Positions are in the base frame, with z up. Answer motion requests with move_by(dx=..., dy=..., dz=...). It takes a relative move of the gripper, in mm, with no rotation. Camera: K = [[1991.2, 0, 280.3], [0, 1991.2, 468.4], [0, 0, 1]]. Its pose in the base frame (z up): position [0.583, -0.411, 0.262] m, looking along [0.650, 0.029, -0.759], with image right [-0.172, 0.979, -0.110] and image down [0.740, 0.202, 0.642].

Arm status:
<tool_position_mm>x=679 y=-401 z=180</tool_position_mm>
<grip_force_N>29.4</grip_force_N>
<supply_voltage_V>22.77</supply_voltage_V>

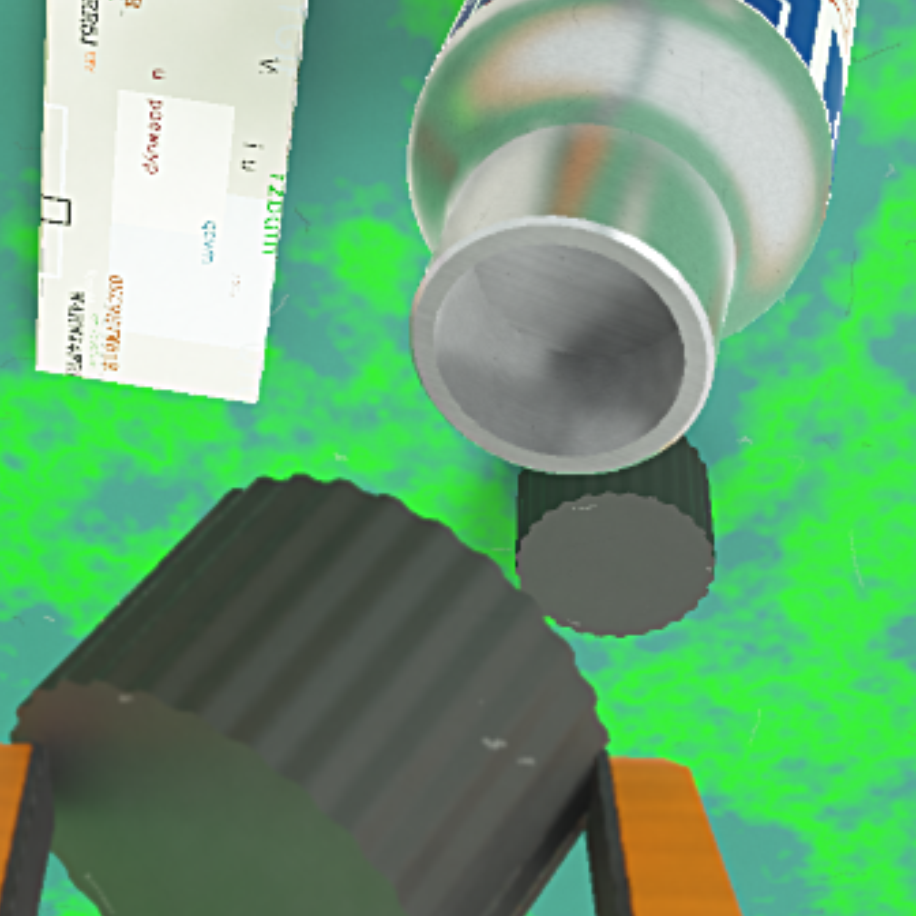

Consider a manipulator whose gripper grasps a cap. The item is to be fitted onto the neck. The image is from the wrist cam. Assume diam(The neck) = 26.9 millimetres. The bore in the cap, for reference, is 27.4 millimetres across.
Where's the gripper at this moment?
x=679 y=-401 z=180
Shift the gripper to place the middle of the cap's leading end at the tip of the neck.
move_by(dx=7, dy=13, dz=-48)
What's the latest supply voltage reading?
22.77 V
